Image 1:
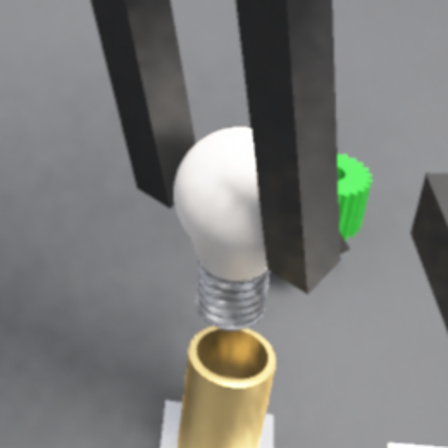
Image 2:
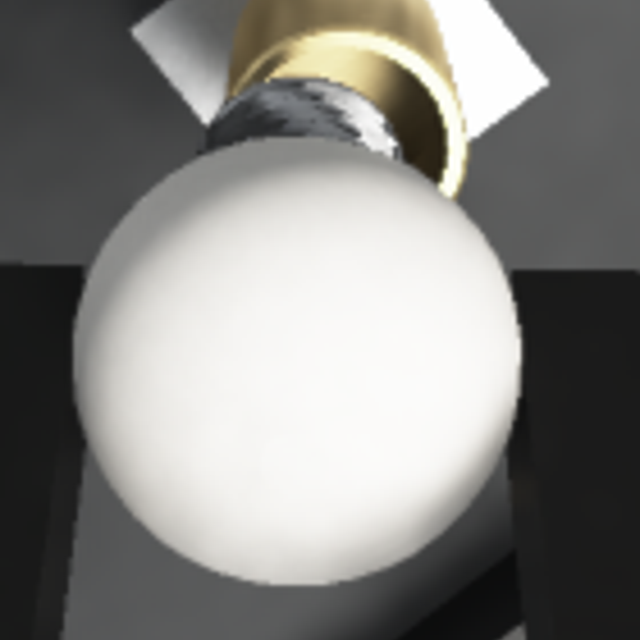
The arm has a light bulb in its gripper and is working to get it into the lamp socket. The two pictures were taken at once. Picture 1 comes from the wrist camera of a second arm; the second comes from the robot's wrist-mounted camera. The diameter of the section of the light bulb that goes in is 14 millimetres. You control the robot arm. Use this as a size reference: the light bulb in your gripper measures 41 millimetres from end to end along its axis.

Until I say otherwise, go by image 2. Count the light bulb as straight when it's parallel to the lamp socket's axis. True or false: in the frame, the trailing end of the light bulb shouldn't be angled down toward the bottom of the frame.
True
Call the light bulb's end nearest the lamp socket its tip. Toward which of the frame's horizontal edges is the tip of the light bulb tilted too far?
Toward the top edge
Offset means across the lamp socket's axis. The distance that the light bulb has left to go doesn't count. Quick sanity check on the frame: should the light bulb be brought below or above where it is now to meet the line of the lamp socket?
Below
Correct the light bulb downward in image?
Yes
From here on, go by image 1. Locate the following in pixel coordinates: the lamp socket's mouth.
(232, 353)
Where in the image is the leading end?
(230, 307)
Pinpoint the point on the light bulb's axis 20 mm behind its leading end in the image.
(236, 231)
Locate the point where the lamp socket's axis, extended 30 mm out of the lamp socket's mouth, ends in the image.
(250, 237)
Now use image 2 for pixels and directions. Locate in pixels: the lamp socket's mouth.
(343, 149)
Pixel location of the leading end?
(300, 170)
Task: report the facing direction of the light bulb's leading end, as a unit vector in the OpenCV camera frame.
[0.02, -0.39, 0.92]
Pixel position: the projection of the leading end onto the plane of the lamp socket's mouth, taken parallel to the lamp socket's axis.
(300, 132)
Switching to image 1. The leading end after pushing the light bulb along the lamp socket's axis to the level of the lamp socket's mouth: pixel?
(224, 342)
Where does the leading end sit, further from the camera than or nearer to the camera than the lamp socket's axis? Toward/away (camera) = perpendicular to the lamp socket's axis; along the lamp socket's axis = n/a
further
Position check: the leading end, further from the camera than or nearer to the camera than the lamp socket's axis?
further
